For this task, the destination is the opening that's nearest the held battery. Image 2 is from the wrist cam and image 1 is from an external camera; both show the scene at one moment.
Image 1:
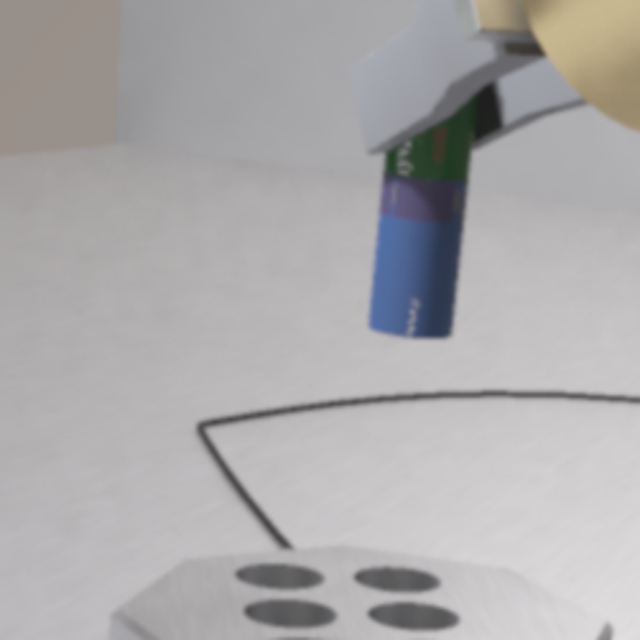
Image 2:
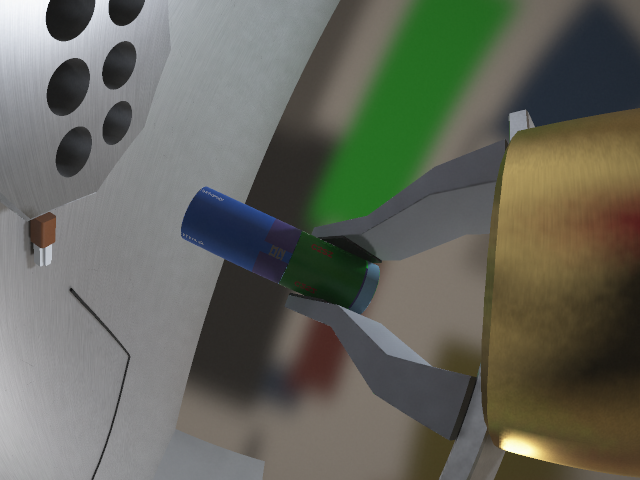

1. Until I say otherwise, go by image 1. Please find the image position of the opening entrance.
(397, 579)
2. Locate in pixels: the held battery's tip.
(409, 332)
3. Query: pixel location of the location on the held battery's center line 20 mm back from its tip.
(418, 251)
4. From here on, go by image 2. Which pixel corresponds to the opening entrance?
(74, 152)
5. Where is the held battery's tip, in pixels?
(194, 212)
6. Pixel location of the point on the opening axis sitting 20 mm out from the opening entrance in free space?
(105, 166)
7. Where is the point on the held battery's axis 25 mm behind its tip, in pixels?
(255, 241)
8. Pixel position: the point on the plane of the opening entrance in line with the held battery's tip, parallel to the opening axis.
(77, 159)
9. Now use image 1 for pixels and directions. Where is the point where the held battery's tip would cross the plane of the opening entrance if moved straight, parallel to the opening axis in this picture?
(390, 574)
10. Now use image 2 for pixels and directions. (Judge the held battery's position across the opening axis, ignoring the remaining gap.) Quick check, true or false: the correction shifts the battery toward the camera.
True
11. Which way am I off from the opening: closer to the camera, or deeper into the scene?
Deeper into the scene.
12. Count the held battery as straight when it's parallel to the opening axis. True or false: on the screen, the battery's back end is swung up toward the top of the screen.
False
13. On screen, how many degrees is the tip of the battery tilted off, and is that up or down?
2°, up
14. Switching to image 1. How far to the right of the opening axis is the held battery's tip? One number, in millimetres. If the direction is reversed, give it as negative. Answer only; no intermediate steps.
-1.8
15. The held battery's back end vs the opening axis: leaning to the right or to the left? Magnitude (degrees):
1° right
